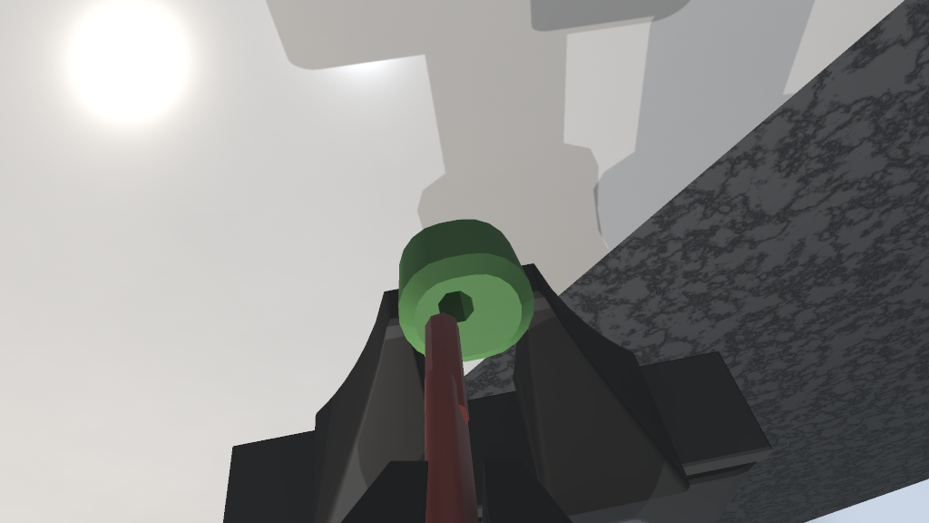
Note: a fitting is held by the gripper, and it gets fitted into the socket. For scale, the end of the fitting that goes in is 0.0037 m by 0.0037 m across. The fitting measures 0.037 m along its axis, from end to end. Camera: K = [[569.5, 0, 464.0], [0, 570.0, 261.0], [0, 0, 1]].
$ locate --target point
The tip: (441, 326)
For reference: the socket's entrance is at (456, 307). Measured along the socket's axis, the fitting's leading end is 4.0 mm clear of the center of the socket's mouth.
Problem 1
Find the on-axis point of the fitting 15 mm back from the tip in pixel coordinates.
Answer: (446, 409)
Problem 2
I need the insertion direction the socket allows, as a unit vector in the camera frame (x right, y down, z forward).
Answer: [-0.10, -0.37, 0.93]
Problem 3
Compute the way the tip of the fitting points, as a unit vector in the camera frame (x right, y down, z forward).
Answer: [-0.07, -0.40, 0.91]
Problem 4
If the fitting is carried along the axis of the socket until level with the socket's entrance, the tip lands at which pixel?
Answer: (439, 311)
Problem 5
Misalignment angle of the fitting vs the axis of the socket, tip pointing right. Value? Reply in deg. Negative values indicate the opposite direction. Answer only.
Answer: 2.0
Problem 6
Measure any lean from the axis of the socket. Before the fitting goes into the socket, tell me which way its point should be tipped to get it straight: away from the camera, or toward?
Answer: Away
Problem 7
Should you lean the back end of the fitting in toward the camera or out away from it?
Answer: toward
